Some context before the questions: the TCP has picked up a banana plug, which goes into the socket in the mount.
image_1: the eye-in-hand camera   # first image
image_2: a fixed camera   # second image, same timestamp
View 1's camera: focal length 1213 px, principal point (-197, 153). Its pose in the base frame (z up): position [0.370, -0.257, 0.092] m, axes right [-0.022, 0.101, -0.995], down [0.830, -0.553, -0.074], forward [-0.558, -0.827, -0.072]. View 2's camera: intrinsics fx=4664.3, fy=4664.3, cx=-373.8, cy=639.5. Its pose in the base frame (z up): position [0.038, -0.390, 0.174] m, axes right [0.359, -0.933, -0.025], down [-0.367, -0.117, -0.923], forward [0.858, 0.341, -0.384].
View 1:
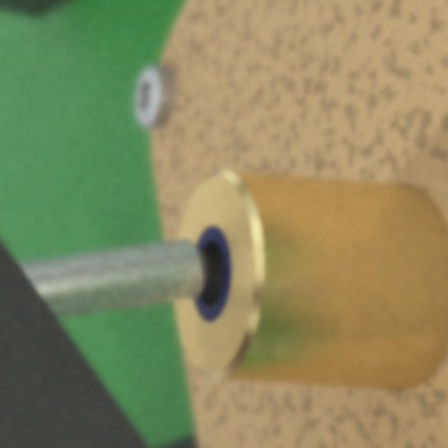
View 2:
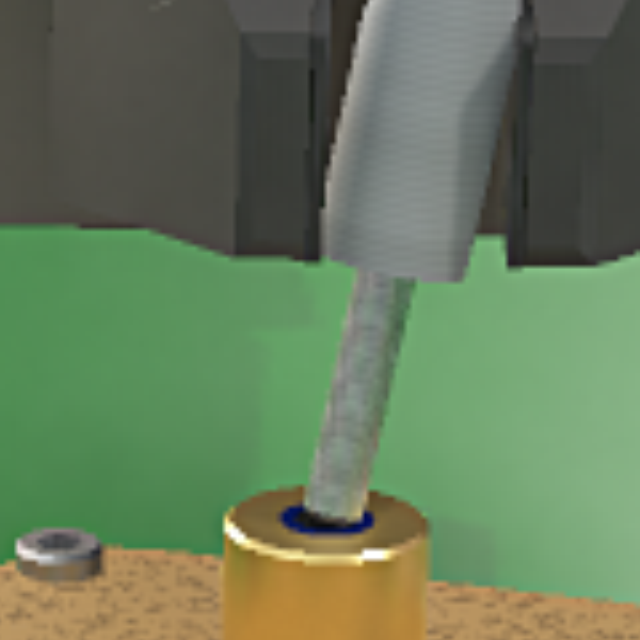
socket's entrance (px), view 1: (210, 273)
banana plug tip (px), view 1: (199, 266)
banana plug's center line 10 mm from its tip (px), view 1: (54, 287)
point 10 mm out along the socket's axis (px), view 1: (64, 263)
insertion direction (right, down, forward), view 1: [0.99, 0.07, 0.07]
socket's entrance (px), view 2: (326, 519)
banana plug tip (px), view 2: (331, 517)
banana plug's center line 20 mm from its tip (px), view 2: (395, 232)
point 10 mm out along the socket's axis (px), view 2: (331, 380)
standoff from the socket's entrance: 0.5 mm
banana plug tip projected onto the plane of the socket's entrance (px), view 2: (331, 524)
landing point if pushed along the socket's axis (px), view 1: (206, 267)

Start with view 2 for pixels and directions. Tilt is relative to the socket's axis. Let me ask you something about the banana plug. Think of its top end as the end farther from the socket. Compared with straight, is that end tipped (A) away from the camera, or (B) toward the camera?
A

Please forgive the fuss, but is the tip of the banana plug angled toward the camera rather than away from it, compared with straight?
Yes

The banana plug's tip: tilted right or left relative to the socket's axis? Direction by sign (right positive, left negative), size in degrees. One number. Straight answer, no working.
-10

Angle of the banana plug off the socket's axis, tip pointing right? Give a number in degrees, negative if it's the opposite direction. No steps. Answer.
-10

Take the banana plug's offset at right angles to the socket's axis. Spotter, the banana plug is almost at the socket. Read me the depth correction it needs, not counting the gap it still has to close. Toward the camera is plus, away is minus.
-0.8 mm
